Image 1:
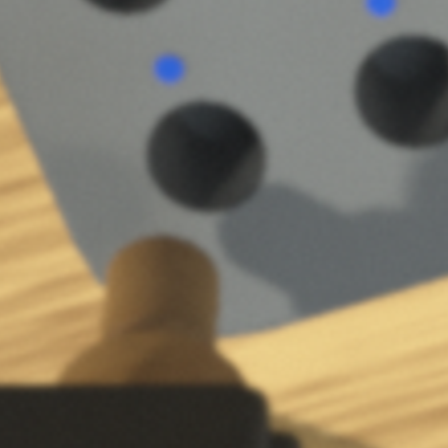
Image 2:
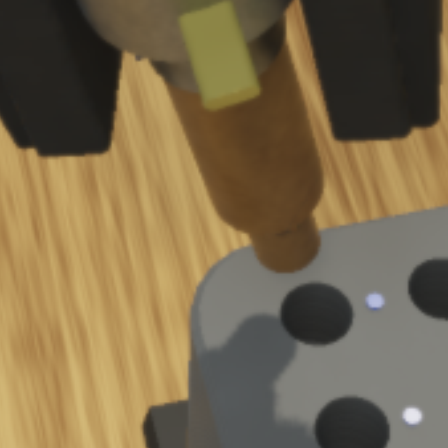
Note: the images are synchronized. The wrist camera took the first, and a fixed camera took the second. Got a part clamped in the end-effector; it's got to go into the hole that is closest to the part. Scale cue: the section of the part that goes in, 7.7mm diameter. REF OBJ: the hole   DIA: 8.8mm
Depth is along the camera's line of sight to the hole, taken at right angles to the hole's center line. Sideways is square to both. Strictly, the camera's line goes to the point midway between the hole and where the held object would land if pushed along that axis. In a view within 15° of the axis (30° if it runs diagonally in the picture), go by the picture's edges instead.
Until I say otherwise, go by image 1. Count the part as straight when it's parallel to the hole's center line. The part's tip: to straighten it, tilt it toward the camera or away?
Away, by 10°.
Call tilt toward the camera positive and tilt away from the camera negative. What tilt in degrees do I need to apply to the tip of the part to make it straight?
-10°
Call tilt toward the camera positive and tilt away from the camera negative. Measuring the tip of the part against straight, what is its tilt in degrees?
+10°
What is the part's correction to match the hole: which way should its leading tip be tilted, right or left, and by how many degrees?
Right, 8 degrees
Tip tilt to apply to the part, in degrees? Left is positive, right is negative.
-8°
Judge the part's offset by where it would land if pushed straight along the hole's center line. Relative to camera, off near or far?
Far
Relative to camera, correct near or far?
Near
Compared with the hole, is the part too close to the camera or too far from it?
Too far
